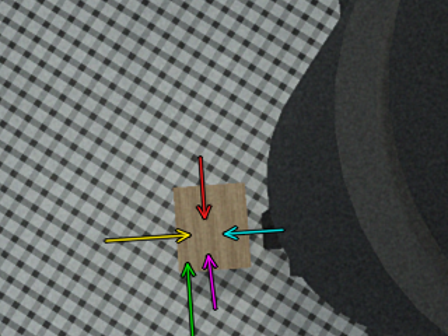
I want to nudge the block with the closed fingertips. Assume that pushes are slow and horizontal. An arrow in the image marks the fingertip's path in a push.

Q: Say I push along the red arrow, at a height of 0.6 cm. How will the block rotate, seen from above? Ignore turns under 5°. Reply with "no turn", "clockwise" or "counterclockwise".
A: no turn
